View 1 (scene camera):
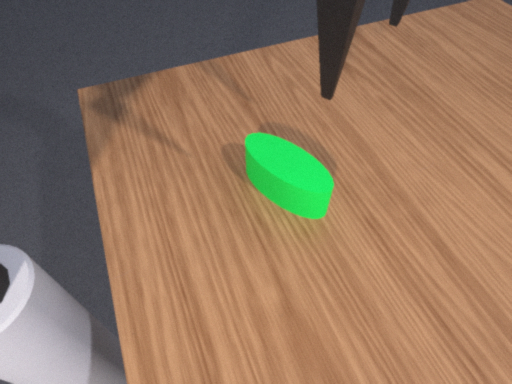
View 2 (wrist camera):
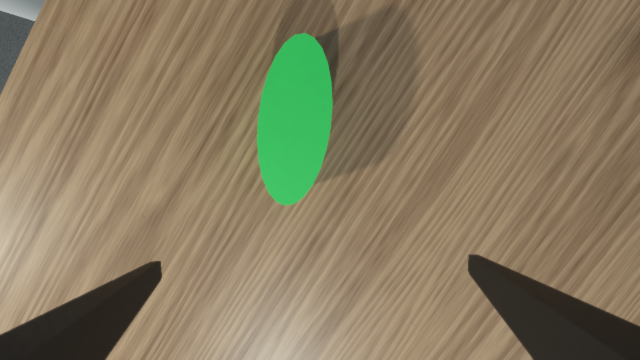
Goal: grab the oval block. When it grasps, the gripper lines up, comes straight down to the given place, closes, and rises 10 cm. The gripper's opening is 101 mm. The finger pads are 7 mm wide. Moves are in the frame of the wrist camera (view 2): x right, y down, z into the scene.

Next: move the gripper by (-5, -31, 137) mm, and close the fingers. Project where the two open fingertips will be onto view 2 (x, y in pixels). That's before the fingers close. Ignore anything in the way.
(235, 177) and (385, 174)

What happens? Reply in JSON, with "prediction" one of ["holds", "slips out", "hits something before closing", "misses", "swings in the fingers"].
{"prediction": "holds"}

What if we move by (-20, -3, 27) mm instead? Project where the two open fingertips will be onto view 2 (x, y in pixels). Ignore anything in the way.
(137, 247) and (393, 242)

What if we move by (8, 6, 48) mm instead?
(223, 258) and (447, 254)

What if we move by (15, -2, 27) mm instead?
(225, 248) and (479, 242)

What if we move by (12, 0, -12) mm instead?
(187, 277) and (523, 270)

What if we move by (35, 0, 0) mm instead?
(269, 269) and (575, 262)

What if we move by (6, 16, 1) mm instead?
(179, 317) and (484, 310)

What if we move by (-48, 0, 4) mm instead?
(25, 266) and (323, 259)
